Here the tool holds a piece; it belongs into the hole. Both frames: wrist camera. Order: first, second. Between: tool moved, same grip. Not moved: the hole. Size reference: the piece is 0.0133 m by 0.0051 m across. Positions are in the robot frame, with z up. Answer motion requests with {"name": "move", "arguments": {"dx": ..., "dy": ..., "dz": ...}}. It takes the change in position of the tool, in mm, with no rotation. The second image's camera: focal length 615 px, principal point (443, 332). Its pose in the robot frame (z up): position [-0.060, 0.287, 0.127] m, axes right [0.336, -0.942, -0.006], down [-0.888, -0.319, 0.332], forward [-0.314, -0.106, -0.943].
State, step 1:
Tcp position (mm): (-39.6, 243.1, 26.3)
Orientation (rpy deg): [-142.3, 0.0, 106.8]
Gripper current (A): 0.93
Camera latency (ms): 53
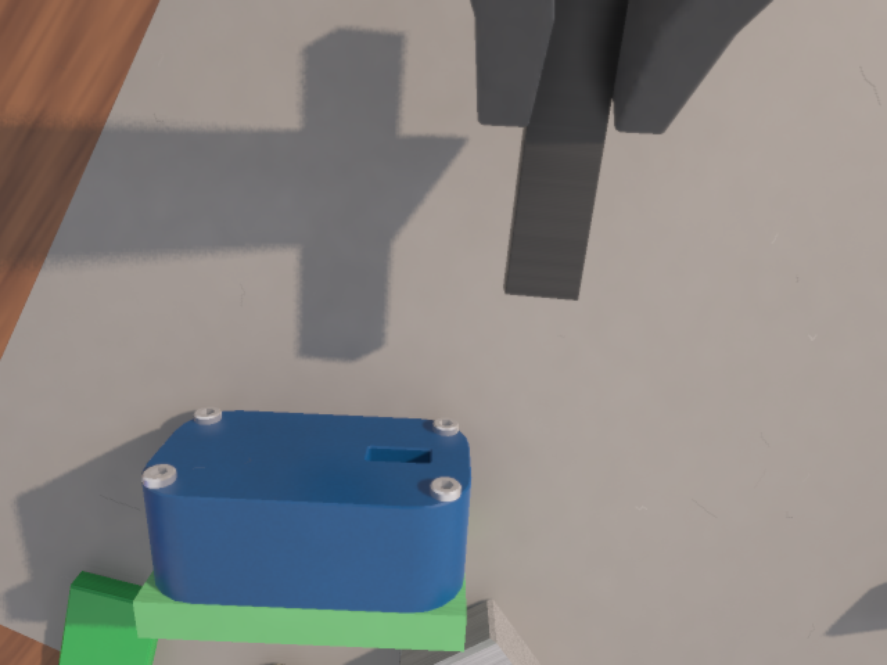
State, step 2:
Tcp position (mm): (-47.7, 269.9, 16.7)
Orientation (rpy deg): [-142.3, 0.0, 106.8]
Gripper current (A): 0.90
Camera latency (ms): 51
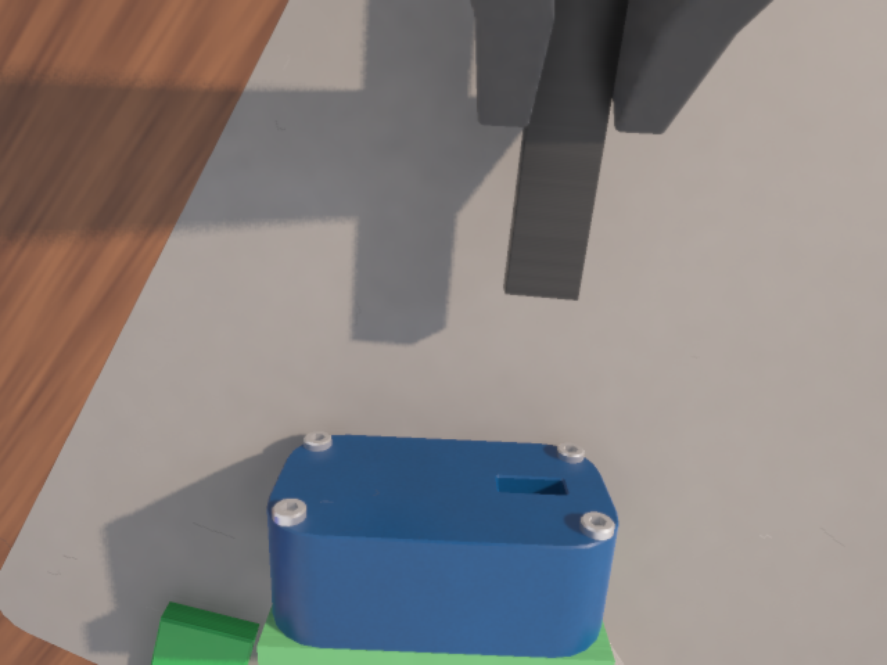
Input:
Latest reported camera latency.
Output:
51 ms

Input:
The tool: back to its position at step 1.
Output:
{"name": "move", "arguments": {"dx": 8.1, "dy": -26.8, "dz": 9.6}}
